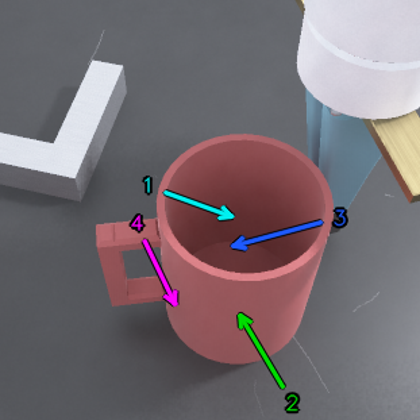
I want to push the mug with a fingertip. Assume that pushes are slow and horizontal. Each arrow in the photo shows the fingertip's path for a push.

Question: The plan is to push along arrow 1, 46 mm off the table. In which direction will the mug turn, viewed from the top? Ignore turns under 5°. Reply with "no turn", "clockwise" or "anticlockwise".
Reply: clockwise
